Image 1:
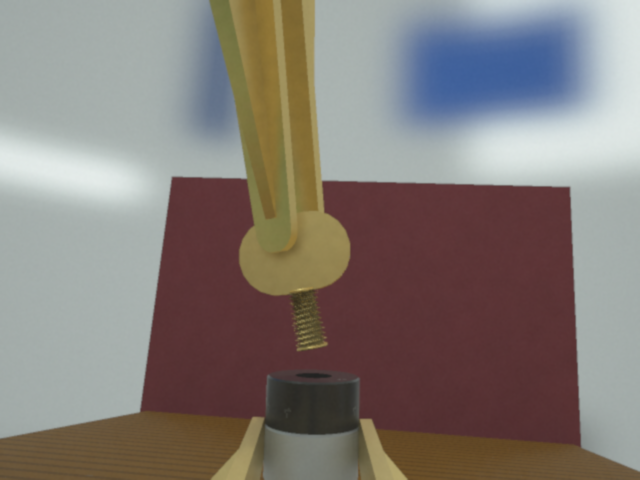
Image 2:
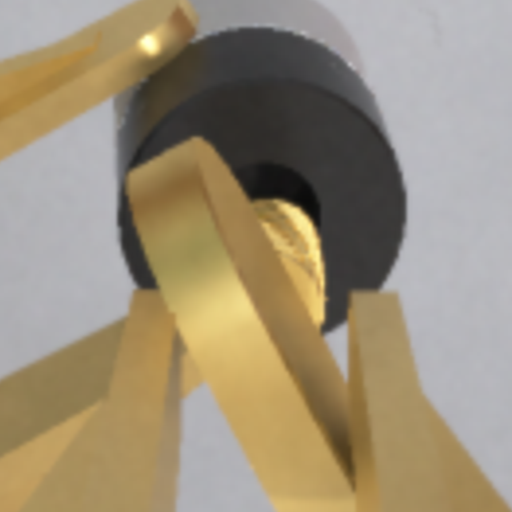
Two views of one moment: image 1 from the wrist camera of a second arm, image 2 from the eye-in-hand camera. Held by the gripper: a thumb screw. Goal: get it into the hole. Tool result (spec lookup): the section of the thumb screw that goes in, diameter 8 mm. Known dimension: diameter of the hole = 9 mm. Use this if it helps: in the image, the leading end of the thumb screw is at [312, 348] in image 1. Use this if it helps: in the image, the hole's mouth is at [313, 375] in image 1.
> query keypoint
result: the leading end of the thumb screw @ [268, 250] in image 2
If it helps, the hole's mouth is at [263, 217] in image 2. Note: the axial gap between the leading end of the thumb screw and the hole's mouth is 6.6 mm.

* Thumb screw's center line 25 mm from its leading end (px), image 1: [294, 248]
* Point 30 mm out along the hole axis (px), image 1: [317, 253]
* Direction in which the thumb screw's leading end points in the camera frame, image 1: [0.18, 0.97, -0.13]
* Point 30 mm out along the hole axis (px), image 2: [302, 425]
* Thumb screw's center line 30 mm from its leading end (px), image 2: [264, 383]
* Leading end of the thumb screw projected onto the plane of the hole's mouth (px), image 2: [261, 211]
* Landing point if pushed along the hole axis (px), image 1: [311, 375]

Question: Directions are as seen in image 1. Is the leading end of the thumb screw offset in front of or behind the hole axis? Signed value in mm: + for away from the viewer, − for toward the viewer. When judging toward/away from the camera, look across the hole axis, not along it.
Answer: +0.1

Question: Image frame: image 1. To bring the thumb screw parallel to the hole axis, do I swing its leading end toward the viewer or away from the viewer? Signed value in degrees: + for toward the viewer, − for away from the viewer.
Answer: -1

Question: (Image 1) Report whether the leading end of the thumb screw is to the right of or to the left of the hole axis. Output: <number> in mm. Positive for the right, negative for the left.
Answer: -0.5

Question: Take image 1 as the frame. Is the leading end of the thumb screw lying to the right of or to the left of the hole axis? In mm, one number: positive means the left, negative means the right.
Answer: +0.5

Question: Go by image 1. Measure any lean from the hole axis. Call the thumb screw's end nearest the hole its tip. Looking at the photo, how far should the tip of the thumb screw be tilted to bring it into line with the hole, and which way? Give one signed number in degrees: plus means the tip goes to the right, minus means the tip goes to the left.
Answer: -12°

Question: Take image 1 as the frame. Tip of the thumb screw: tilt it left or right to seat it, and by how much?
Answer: Left by 12°
